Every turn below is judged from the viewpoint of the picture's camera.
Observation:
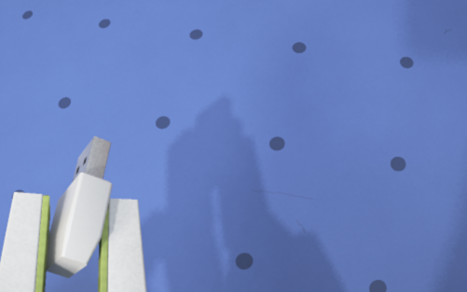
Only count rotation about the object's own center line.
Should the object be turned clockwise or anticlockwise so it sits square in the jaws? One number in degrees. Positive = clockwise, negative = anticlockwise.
-17

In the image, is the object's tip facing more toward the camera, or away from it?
Away
